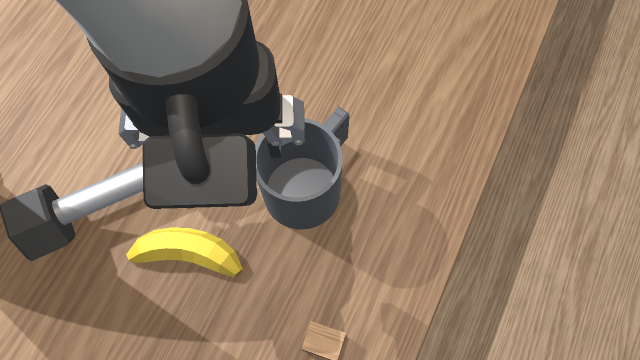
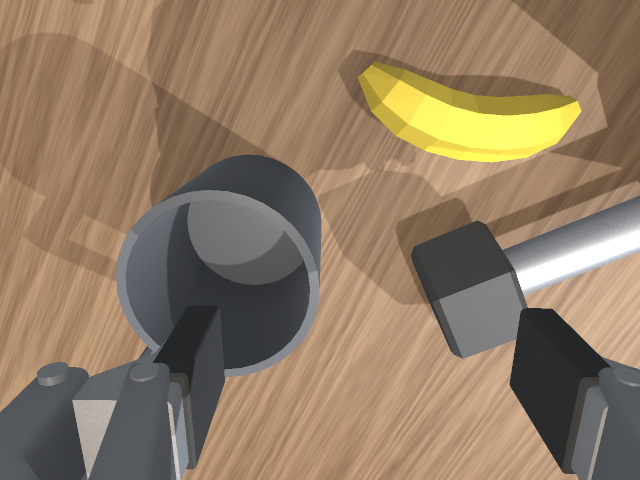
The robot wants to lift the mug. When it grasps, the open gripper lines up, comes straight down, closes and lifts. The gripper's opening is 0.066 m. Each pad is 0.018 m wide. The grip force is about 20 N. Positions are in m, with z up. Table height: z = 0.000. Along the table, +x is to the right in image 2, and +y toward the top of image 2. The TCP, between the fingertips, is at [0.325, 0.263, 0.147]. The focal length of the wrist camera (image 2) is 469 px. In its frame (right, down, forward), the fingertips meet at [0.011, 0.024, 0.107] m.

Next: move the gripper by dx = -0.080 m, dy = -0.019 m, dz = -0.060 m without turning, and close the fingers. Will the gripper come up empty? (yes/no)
yes

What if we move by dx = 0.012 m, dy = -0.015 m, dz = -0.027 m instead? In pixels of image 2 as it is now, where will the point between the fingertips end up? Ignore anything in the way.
[401, 342]

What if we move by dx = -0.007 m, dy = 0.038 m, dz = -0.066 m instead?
[334, 142]
